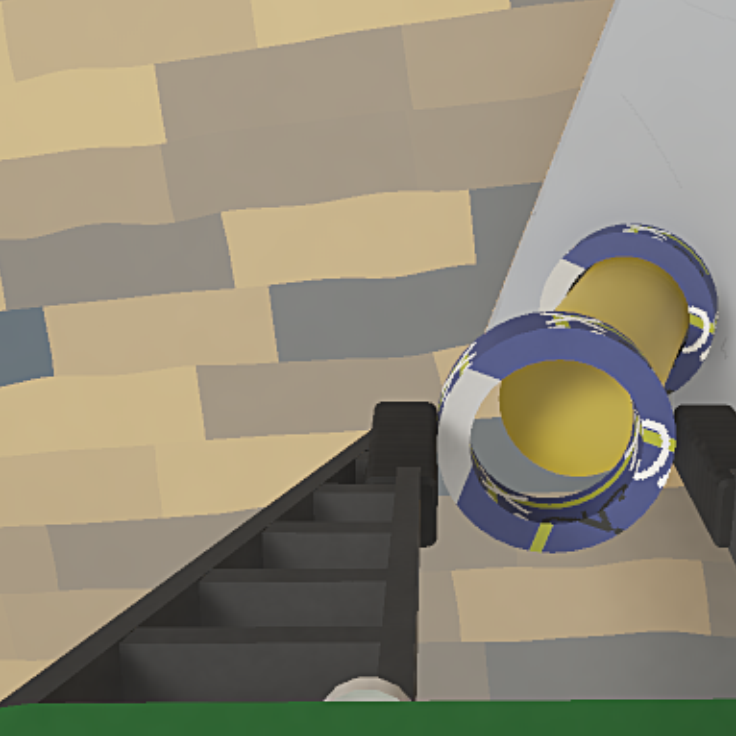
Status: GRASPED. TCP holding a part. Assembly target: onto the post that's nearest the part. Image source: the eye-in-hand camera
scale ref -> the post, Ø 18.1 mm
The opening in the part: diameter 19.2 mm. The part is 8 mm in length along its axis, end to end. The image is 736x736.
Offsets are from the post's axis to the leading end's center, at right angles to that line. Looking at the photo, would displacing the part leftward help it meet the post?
No

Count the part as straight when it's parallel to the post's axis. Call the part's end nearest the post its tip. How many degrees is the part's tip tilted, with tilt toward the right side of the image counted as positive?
-17°

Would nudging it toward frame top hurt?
No

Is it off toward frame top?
No
